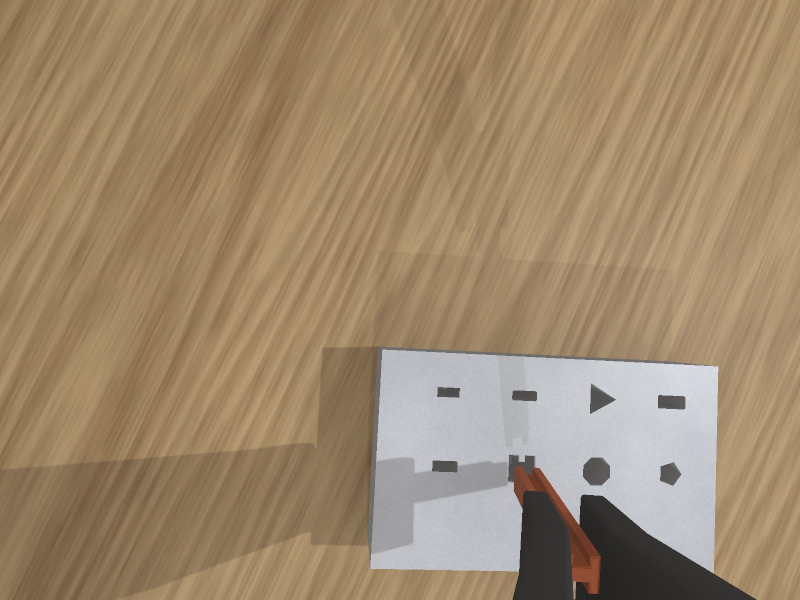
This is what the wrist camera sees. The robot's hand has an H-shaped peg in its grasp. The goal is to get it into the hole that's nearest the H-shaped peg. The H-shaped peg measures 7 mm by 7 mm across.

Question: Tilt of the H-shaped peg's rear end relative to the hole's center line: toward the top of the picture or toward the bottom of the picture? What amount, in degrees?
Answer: 3° down
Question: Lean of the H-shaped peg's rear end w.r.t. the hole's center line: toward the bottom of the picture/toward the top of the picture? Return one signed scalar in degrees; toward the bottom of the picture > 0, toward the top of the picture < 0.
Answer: 3
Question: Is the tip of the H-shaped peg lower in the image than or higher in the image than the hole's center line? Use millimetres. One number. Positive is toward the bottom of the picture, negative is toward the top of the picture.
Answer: 0.5
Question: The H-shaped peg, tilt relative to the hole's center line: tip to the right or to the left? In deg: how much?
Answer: 7° right
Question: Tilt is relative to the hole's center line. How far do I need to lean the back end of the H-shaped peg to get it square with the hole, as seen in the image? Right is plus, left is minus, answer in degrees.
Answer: 7°
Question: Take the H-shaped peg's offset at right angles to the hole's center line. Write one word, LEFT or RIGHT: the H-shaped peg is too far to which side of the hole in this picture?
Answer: LEFT
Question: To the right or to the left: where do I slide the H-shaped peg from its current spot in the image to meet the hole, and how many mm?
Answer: To the right, 1.5 mm
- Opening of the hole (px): (521, 468)
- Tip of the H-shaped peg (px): (526, 478)
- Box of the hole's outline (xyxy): [508, 455, 534, 482]
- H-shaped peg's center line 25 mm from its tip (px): (544, 511)
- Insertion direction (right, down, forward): [-0.09, 0.05, 1.00]
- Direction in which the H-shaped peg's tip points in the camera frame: [0.04, 0.00, 1.00]
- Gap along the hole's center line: 9.4 mm
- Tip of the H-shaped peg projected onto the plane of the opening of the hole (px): (516, 470)
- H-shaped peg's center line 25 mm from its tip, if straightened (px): (557, 506)
